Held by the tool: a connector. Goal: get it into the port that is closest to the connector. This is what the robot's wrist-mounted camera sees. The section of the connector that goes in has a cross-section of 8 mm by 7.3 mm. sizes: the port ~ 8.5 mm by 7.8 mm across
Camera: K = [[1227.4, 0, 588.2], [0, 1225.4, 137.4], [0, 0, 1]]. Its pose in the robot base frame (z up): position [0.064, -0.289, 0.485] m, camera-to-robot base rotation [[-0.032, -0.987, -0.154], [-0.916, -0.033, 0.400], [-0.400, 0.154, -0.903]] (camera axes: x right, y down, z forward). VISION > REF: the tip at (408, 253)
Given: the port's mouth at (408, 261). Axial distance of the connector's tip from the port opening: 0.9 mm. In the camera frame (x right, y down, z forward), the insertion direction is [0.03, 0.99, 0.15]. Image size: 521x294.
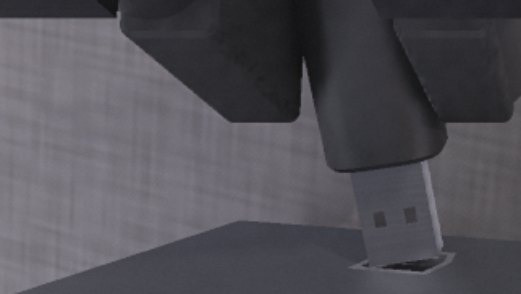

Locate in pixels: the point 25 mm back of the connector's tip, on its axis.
(367, 44)

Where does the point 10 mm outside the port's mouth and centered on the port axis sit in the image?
(404, 177)

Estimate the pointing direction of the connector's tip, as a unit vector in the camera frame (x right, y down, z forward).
[0.15, 0.96, 0.26]

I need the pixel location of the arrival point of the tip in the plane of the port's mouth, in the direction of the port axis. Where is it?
(409, 261)

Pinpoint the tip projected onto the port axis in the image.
(408, 253)

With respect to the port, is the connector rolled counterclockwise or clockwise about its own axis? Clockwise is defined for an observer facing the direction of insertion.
counterclockwise

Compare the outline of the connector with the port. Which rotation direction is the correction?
Clockwise

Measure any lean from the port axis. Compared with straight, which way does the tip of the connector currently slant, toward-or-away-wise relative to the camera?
Away from the camera

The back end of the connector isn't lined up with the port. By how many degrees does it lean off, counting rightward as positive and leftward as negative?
-8°

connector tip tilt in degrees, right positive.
8

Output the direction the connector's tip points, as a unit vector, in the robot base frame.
[-0.99, -0.06, -0.14]

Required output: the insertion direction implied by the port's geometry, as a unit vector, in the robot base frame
[-1.00, 0.00, 0.00]
